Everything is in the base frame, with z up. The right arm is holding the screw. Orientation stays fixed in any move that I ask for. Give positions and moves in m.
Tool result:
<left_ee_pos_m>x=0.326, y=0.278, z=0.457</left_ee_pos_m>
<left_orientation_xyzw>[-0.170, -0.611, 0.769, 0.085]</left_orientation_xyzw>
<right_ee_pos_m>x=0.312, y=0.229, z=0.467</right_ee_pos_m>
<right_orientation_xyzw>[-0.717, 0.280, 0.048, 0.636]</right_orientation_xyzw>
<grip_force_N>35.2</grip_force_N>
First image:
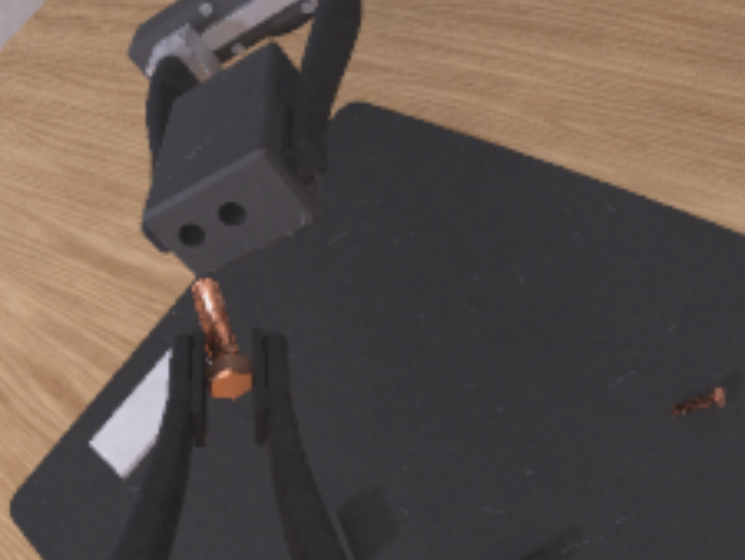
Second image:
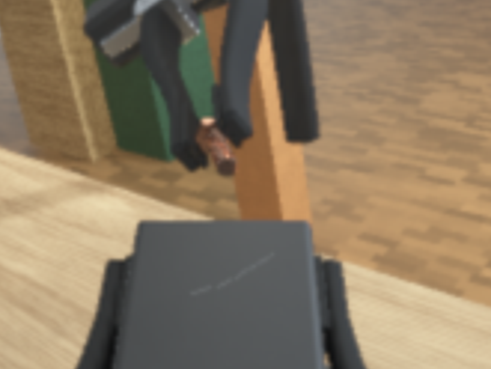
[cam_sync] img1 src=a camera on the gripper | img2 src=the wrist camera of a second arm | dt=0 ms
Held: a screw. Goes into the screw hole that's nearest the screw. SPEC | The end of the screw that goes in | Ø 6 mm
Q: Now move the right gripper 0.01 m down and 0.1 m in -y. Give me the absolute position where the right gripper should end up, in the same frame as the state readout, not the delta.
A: x=0.312, y=0.129, z=0.457
